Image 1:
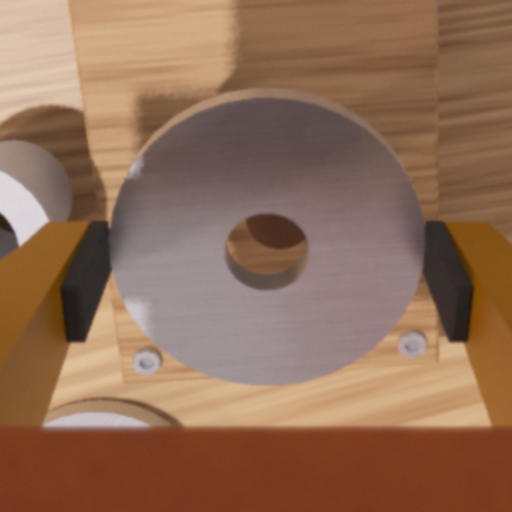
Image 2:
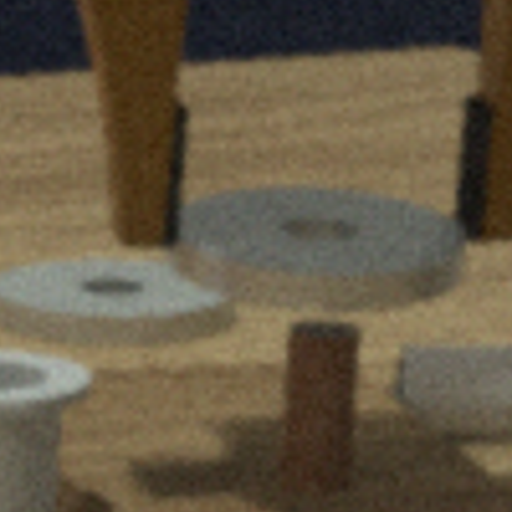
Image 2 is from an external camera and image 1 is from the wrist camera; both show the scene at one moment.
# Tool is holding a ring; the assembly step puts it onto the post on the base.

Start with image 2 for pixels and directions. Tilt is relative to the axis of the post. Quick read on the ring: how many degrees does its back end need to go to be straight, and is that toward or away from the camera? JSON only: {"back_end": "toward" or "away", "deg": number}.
{"back_end": "away", "deg": 4}

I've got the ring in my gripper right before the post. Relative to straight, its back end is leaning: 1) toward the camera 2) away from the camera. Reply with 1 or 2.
1

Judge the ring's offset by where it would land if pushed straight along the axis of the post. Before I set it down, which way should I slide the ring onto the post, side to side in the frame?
Right

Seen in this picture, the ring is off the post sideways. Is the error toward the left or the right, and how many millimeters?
Toward the left, 1.9 mm

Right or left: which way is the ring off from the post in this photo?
It's off to the left.
